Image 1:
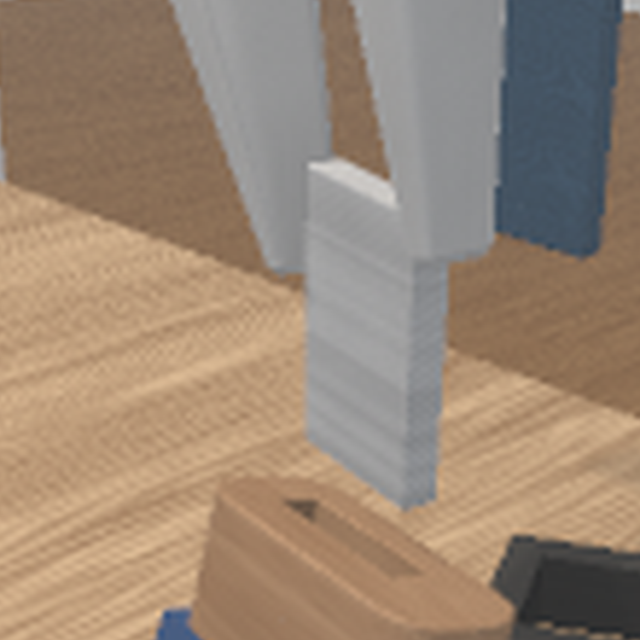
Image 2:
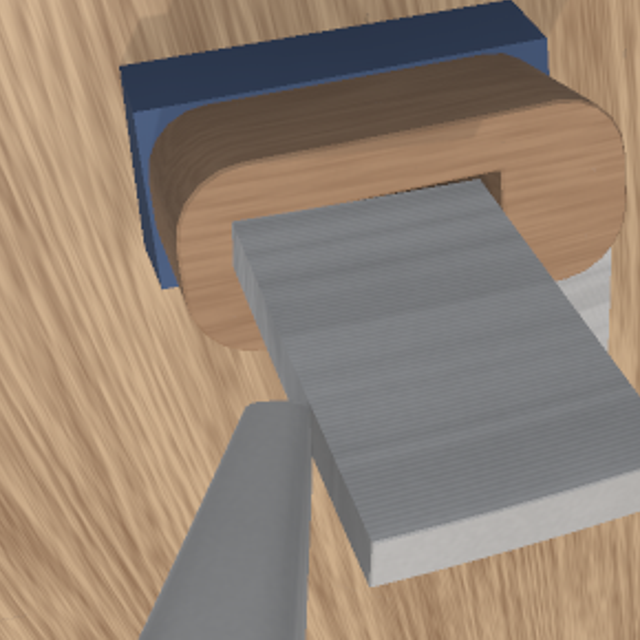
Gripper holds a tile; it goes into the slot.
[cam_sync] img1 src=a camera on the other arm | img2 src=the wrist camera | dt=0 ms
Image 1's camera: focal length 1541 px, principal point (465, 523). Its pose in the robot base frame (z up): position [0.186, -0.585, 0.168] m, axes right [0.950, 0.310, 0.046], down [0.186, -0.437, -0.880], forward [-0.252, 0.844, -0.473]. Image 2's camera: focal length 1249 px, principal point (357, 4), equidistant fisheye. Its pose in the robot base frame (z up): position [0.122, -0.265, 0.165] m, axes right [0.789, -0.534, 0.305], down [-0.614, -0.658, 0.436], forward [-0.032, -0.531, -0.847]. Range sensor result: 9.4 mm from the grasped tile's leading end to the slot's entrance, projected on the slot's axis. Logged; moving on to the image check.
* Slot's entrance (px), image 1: (353, 535)
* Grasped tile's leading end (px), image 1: (367, 469)
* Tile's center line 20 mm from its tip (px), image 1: (371, 362)
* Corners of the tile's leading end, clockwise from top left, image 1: (304, 438), (336, 431), (435, 501), (402, 511)
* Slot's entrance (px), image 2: (388, 224)
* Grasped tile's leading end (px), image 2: (357, 222)
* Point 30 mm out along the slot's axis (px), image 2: (474, 322)
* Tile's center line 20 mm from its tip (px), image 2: (417, 326)
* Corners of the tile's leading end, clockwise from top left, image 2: (231, 220), (478, 178), (474, 222), (232, 265)
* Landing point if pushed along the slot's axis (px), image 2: (336, 195)
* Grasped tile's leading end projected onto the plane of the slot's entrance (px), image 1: (356, 519)

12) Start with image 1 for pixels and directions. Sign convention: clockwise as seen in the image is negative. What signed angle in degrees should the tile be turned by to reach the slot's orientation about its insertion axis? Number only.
3

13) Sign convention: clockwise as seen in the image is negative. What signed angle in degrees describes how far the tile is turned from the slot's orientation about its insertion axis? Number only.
-3

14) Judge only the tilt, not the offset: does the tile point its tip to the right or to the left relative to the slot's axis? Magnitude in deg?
10° right

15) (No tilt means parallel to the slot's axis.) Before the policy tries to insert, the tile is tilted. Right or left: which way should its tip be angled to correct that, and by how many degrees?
Left, 10 degrees

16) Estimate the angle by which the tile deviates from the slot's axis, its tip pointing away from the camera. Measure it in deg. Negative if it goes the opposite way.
10

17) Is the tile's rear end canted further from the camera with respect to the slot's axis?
No

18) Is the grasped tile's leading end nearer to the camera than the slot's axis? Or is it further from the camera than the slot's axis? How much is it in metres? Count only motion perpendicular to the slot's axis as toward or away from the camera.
0.0084 m further

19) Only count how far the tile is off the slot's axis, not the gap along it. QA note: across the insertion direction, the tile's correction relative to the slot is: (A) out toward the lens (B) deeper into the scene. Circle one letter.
A

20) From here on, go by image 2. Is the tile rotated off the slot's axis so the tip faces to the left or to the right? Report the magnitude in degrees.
2° left
